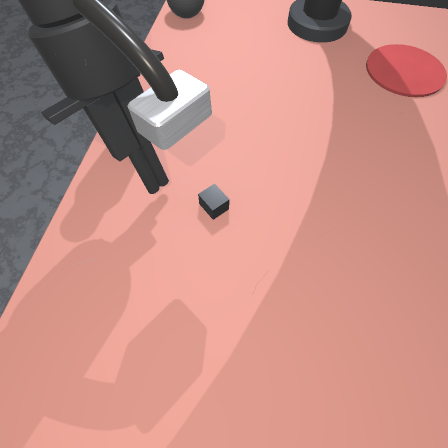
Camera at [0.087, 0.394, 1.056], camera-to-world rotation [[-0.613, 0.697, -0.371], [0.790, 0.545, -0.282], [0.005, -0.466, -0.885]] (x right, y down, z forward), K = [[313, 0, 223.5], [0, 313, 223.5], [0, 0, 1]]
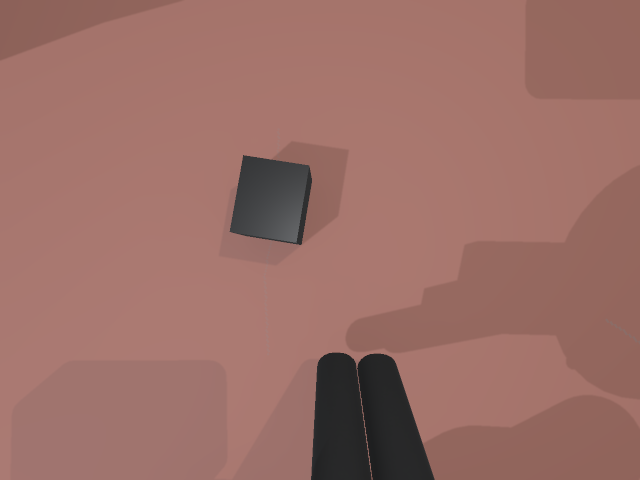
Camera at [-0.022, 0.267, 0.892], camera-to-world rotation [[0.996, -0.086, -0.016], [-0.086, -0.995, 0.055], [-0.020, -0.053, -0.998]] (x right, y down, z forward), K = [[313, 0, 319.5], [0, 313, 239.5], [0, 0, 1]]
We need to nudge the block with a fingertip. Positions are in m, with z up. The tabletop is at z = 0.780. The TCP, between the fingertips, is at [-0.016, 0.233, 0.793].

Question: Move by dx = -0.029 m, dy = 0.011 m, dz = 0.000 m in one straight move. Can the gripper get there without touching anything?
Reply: Yes

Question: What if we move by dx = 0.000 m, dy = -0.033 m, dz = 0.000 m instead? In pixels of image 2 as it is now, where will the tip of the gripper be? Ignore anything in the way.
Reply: [366, 476]

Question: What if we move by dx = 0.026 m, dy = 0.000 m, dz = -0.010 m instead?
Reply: [429, 349]
